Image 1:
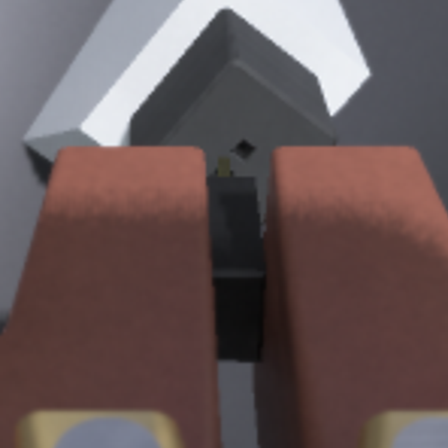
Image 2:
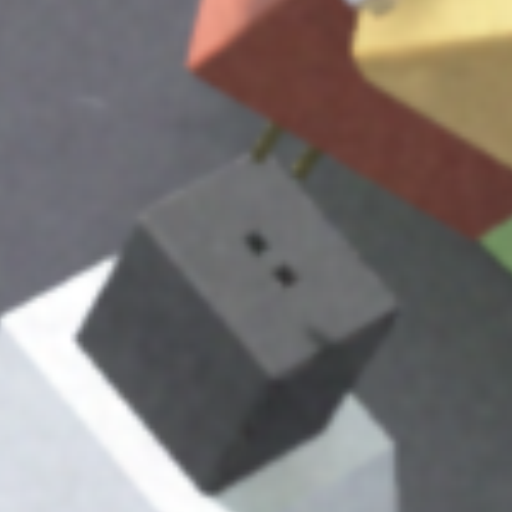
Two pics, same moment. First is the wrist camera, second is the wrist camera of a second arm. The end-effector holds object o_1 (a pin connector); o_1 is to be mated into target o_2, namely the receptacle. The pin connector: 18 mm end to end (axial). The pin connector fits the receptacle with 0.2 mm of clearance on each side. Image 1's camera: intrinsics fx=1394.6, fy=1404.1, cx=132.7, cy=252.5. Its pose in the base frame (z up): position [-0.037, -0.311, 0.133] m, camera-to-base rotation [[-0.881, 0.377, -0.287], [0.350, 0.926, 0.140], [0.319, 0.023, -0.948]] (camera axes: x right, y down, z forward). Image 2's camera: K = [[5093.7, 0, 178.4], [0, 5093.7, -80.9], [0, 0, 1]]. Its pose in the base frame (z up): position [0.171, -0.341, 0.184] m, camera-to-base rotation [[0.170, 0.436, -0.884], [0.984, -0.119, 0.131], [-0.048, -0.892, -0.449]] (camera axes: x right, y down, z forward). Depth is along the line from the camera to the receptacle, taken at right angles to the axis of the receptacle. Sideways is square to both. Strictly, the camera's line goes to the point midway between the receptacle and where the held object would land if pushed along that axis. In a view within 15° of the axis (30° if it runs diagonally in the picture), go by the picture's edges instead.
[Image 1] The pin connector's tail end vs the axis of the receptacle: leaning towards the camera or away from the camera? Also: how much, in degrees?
1° away
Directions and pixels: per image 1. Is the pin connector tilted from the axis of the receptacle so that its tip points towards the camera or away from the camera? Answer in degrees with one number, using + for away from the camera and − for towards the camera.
-1
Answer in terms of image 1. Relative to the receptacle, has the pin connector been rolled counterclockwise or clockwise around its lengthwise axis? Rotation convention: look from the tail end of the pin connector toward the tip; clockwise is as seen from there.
counterclockwise
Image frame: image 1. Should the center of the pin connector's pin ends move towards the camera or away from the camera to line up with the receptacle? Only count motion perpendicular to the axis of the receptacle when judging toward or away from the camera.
away
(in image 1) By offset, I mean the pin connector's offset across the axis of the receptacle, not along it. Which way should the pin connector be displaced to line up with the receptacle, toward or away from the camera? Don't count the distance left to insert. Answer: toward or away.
away
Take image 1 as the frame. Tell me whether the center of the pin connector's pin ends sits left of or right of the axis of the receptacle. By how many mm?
1 mm left
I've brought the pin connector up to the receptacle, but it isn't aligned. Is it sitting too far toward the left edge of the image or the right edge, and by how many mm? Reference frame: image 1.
The left edge, 1 mm
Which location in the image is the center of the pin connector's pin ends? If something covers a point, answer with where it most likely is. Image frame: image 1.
(222, 179)
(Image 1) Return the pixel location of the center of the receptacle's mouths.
(232, 163)
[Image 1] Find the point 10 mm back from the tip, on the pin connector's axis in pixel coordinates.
(228, 249)
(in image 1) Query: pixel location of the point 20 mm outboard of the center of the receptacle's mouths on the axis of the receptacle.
(252, 291)
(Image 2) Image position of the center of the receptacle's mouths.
(273, 259)
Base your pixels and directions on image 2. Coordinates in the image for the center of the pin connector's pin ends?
(277, 165)
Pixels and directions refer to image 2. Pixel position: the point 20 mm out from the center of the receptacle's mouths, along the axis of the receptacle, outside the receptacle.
(397, 51)
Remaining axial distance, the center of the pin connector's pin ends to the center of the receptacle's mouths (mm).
9 mm
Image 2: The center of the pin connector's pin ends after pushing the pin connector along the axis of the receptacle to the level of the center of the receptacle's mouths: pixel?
(222, 259)
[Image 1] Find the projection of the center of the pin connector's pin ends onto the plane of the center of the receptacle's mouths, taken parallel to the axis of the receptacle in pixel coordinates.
(215, 127)
